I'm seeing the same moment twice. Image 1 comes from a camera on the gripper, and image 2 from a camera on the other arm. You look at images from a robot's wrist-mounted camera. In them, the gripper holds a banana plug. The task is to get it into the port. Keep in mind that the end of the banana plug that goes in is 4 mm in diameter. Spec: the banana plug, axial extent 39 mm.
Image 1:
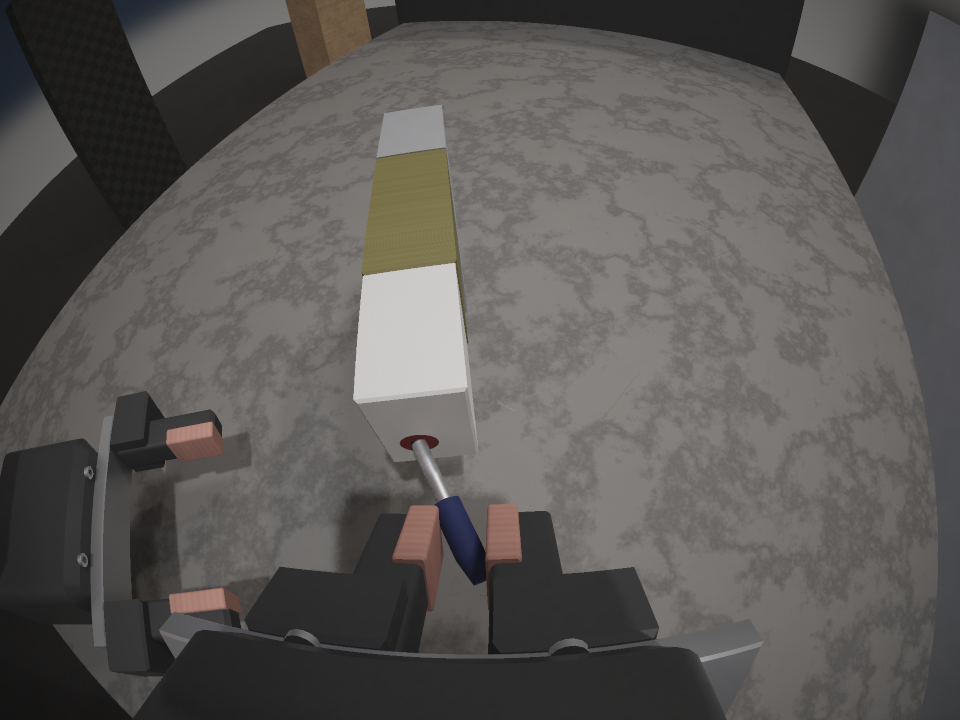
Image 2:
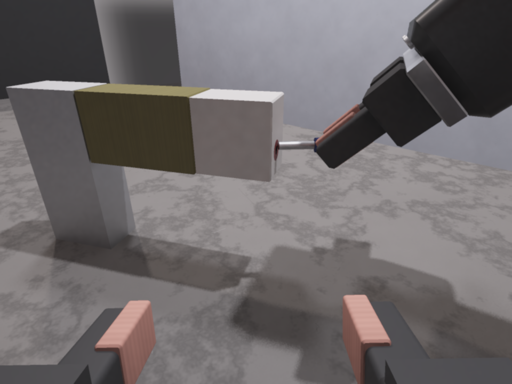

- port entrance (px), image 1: x=419, y=443
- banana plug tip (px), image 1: x=418, y=441
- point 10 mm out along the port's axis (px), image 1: x=421, y=478
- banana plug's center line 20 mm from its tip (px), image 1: x=449, y=510
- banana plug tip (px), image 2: x=277, y=145
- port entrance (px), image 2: x=276, y=150
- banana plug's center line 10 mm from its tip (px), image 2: x=298, y=145
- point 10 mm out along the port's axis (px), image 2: x=296, y=152
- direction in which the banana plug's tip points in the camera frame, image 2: [-1.00, 0.03, -0.05]
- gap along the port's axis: 0.6 mm
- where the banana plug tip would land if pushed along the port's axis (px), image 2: x=276, y=145
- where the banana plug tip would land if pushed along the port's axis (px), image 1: x=418, y=439
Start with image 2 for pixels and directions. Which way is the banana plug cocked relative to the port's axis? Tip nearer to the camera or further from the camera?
nearer
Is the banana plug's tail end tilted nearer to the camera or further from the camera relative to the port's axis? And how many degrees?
further, 19°
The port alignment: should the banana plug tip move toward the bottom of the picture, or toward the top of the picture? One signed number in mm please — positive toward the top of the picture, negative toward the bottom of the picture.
-2.1
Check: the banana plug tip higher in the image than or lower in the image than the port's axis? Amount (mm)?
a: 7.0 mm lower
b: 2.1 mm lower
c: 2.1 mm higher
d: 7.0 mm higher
c
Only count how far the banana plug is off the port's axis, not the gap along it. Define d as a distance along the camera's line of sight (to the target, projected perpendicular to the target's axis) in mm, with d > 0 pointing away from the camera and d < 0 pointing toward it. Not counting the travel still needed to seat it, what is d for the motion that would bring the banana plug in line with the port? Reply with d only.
0.7
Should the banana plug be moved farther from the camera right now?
Yes
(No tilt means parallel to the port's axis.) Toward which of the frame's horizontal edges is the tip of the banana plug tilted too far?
Toward the bottom edge
